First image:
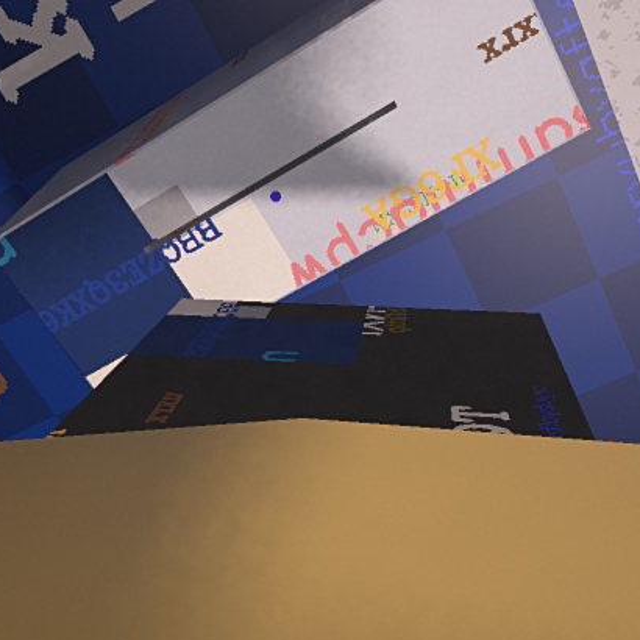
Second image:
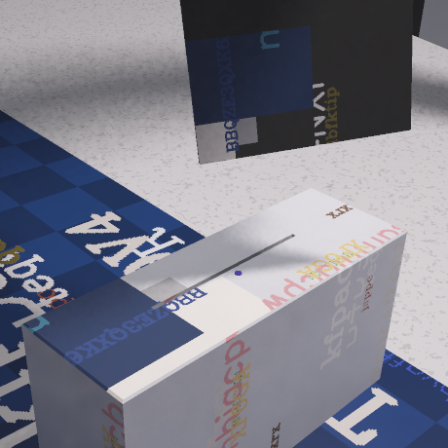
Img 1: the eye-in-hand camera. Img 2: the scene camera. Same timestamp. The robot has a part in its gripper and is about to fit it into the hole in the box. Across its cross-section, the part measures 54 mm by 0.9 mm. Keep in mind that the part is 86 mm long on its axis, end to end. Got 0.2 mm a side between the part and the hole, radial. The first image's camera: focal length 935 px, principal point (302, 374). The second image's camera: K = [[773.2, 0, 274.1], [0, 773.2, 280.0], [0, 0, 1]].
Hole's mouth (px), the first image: (265, 180)
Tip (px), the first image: (357, 308)
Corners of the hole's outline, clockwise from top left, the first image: (147, 245), (389, 103), (392, 110), (151, 251)
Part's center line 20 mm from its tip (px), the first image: (346, 347)
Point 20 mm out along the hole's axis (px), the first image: (258, 212)
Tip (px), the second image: (308, 146)
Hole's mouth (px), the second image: (229, 268)
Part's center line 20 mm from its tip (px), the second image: (304, 63)
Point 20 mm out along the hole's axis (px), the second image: (231, 204)
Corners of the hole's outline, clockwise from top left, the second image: (153, 305), (290, 235), (293, 236), (157, 307)
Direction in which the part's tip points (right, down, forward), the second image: [0.07, 0.88, 0.47]
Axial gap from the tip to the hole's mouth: 39.0 mm
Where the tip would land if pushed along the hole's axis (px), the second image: (295, 280)
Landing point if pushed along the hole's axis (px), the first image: (352, 228)
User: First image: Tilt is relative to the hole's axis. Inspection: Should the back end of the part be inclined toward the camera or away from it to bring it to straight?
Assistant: The back end should be inclined 7° away from the camera.
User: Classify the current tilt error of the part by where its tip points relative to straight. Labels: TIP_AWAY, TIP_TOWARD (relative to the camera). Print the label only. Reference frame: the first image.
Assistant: TIP_AWAY
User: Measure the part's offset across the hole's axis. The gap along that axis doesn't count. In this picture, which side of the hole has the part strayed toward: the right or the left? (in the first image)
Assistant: It has strayed toward the right.
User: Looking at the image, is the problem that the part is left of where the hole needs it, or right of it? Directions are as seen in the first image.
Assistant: It's right of it.
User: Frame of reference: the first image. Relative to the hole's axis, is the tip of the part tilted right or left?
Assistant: Right
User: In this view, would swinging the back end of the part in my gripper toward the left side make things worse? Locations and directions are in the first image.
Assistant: Yes
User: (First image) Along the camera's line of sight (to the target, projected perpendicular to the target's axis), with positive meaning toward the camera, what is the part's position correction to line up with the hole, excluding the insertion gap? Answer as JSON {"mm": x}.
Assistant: {"mm": 7.9}
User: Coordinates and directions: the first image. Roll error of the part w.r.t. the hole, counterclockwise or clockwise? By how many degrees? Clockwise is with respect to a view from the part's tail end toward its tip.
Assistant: Clockwise, 31°
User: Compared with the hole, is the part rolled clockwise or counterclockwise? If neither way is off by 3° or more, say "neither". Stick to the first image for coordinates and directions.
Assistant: Clockwise
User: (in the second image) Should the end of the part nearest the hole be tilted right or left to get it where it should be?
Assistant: left
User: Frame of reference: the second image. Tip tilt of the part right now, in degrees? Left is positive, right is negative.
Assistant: -8°
